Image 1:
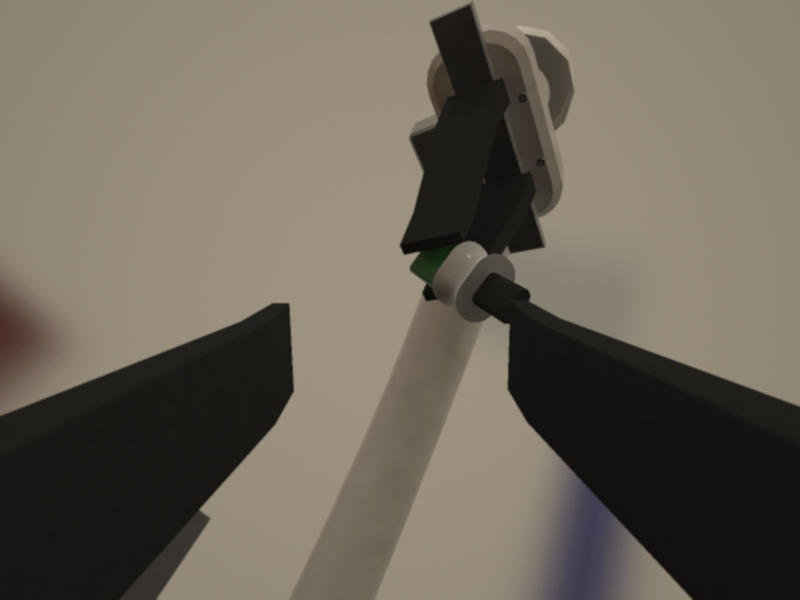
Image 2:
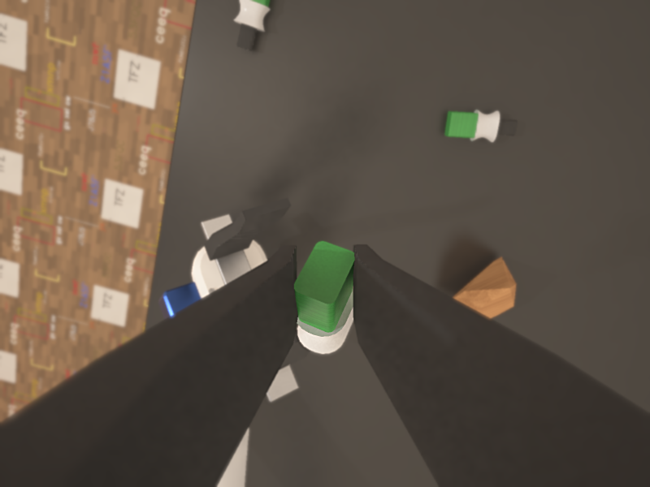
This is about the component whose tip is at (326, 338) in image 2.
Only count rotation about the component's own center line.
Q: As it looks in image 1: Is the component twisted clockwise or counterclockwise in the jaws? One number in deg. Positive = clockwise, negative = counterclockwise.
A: -24
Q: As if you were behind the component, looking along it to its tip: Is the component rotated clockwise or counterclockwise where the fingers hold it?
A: clockwise
